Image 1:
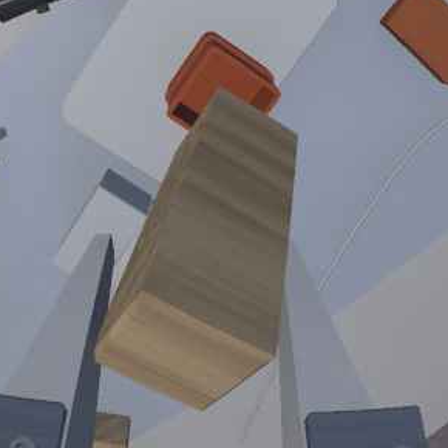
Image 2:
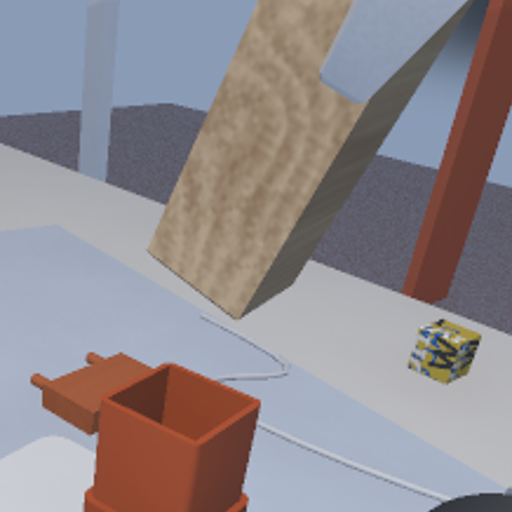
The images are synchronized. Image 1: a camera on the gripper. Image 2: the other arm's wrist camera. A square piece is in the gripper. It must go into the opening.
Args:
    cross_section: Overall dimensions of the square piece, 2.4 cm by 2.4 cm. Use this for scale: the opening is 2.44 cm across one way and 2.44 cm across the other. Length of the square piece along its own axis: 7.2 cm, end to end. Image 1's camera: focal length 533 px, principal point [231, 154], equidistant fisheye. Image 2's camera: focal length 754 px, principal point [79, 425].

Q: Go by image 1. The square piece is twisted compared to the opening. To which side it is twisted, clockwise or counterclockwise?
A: Counterclockwise

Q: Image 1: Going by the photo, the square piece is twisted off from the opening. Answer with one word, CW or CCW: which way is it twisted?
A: CCW

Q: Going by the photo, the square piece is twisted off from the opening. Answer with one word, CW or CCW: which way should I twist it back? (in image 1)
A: CW

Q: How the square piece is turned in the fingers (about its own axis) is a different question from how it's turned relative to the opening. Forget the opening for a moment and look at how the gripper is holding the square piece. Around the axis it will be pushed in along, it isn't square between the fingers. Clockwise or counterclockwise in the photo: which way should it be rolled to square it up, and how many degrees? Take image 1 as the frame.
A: counterclockwise, 28 degrees

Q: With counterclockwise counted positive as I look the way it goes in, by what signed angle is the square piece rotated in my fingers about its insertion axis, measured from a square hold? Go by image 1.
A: -28°

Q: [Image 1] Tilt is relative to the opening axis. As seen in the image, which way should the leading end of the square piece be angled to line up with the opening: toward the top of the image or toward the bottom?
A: bottom

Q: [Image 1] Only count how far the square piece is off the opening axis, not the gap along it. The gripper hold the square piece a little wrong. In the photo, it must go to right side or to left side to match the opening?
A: Left side

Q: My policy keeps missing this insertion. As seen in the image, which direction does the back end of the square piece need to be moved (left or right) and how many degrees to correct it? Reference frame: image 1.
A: Right, 12 degrees

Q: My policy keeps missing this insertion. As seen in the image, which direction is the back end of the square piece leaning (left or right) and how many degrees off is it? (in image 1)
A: Left, 12 degrees

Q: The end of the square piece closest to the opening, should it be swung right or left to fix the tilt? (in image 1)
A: It should be swung left.

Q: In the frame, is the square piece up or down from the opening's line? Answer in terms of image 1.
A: It's down from the line in the frame.

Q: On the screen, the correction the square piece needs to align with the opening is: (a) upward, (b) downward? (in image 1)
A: (a) upward
